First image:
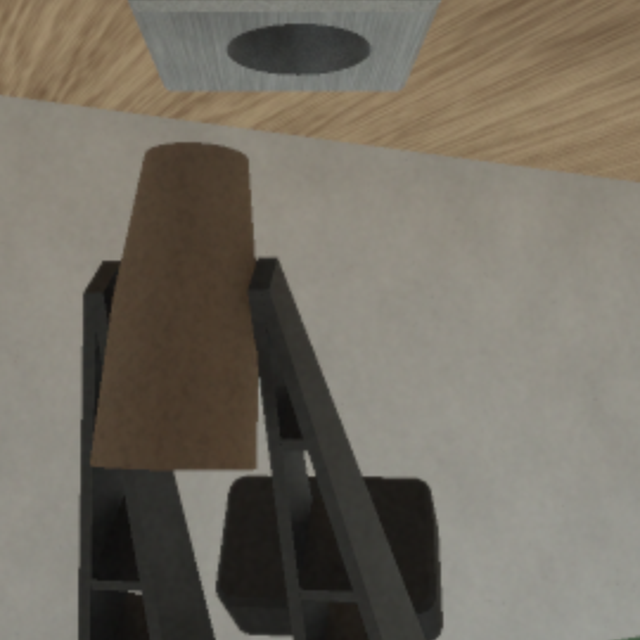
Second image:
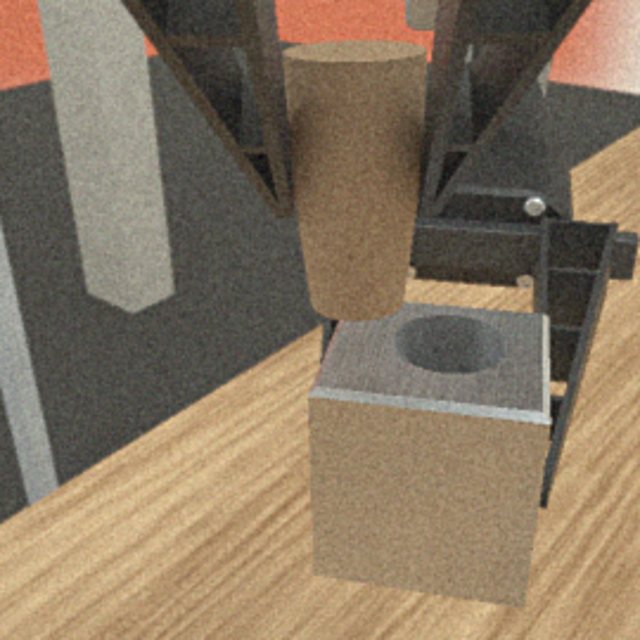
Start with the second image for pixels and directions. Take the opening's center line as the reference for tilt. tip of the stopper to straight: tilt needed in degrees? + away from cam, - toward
+4°
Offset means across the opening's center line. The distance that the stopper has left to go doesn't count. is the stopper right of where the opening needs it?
no
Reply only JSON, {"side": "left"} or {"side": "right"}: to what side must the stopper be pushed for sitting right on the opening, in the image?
{"side": "right"}
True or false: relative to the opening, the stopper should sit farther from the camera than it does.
True
